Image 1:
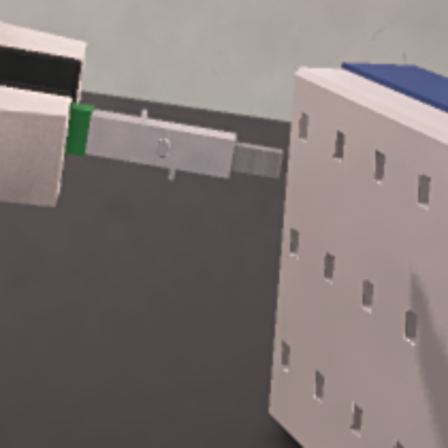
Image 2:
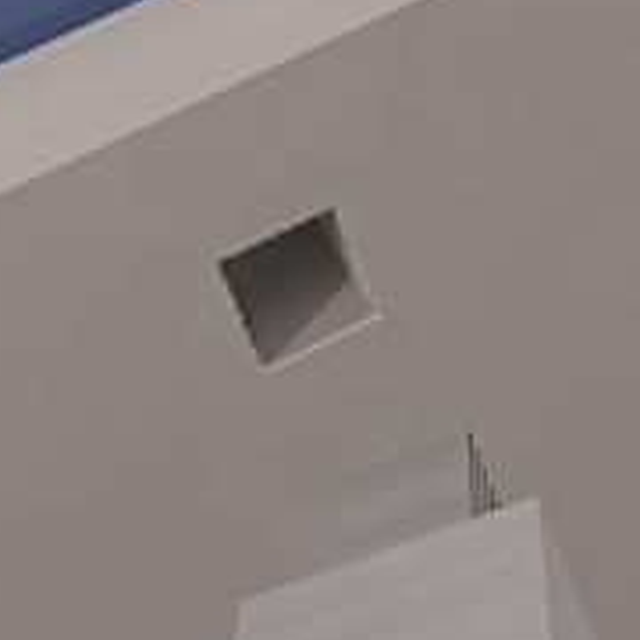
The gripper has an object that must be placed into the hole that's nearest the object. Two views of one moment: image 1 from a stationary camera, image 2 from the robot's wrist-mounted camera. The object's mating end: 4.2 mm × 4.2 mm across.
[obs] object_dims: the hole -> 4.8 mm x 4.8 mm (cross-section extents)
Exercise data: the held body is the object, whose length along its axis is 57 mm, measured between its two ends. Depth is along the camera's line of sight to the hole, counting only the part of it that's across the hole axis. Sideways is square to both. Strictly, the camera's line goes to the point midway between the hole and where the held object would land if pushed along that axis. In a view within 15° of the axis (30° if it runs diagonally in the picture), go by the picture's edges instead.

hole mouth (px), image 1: (379, 167)
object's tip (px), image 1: (280, 164)
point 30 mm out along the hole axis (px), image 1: (205, 161)
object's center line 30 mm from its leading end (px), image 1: (101, 133)
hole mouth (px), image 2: (299, 290)
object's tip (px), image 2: (428, 502)
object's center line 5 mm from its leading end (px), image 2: (428, 586)
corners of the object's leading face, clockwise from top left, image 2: (341, 465), (467, 421), (514, 538), (389, 582)
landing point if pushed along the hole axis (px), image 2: (301, 288)
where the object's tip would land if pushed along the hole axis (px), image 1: (379, 167)

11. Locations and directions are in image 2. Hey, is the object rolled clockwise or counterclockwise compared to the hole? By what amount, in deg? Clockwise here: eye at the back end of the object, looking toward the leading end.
0°

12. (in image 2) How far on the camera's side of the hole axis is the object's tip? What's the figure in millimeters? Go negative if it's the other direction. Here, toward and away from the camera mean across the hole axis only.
0

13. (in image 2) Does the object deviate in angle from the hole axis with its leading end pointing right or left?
right

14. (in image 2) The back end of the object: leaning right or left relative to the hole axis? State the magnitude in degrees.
left, 14°

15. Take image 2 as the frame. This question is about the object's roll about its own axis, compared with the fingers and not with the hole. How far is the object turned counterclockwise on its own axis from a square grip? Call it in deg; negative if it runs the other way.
+21

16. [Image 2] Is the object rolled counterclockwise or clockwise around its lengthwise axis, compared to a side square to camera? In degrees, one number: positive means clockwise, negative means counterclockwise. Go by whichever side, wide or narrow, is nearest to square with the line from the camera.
-21

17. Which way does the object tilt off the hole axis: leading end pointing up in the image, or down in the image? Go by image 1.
down

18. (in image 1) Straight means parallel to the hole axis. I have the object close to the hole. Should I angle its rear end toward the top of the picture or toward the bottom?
Bottom

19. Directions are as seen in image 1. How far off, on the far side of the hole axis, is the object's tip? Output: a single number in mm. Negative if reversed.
0
